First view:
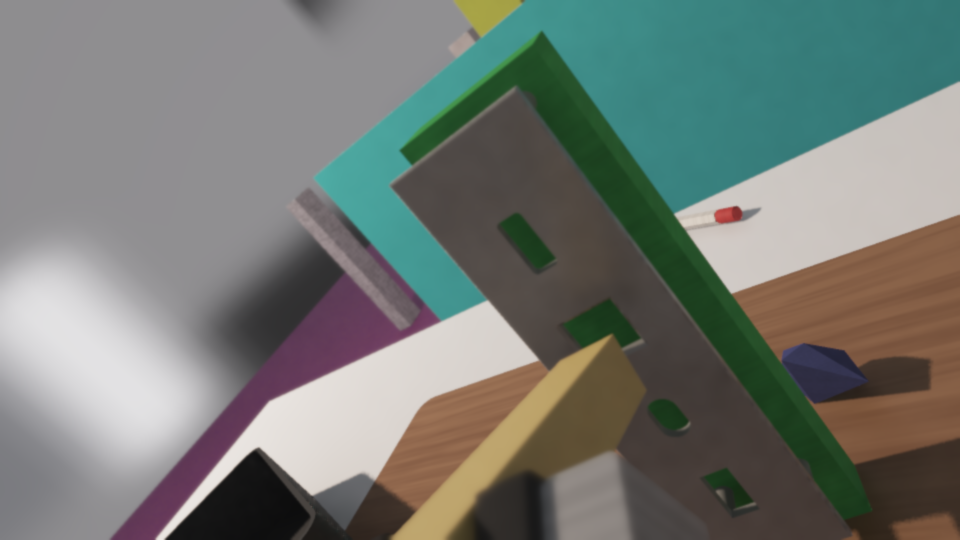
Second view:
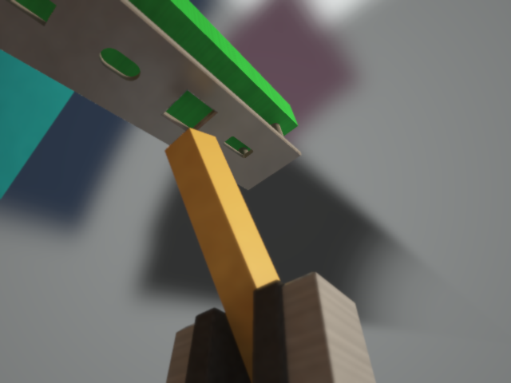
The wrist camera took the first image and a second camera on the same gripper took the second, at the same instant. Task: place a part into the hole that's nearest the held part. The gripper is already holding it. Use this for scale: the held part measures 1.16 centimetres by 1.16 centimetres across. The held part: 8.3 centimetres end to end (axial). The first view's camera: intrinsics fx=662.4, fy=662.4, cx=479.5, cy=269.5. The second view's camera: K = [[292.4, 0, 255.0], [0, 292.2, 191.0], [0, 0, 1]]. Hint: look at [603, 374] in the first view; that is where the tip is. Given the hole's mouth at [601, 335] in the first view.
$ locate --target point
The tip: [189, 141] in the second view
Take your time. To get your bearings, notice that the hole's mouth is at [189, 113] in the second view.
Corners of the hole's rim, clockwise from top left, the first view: [559, 327], [609, 300], [644, 343], [593, 368]
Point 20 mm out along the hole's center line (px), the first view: [597, 400]
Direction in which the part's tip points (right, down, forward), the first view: [0.41, -0.20, 0.89]
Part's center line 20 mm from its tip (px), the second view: [212, 197]
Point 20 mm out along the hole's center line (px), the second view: [193, 156]
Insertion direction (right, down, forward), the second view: [-0.18, -0.79, 0.58]
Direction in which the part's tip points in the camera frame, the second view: [-0.40, -0.86, 0.31]
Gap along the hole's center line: 13 mm
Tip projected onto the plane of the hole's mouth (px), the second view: [187, 115]
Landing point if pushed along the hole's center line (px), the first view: [605, 333]
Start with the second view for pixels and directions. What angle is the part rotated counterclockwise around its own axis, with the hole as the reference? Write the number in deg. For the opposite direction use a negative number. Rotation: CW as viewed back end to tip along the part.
0
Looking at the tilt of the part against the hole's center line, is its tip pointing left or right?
Left
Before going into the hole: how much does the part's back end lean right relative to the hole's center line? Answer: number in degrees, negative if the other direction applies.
15
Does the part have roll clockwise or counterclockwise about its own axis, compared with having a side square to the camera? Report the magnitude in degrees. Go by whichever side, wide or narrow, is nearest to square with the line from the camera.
35° counterclockwise
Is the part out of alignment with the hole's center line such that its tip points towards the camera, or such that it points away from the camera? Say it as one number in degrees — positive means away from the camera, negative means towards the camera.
-14
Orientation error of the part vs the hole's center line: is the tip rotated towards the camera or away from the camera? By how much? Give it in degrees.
14° towards
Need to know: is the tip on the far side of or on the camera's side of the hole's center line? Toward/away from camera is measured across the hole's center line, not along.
Far side
